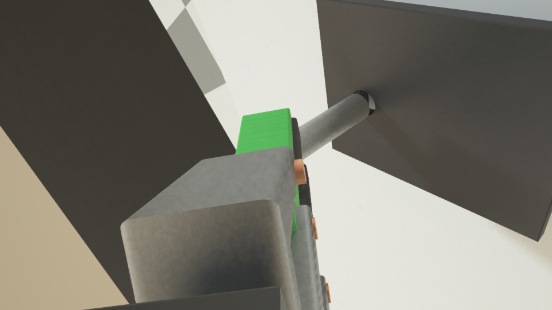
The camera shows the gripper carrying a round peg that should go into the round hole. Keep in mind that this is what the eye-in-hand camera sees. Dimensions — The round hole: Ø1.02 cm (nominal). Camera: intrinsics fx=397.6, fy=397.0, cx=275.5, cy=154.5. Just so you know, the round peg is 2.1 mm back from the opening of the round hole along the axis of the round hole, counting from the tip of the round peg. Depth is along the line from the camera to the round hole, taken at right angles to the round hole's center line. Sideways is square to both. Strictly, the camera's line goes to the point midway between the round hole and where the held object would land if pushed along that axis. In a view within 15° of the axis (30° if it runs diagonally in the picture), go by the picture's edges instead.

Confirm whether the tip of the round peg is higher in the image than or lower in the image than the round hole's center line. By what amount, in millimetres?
0 mm
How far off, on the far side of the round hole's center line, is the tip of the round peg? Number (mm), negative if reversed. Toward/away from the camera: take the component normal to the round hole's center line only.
0
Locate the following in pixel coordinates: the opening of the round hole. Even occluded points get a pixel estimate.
[363, 102]
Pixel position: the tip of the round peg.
[359, 105]
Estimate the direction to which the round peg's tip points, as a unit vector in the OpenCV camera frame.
[0.73, -0.46, 0.50]
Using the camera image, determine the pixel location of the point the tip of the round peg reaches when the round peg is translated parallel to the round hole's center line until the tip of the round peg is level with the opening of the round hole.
[363, 102]
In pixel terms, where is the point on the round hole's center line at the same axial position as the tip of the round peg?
[359, 105]
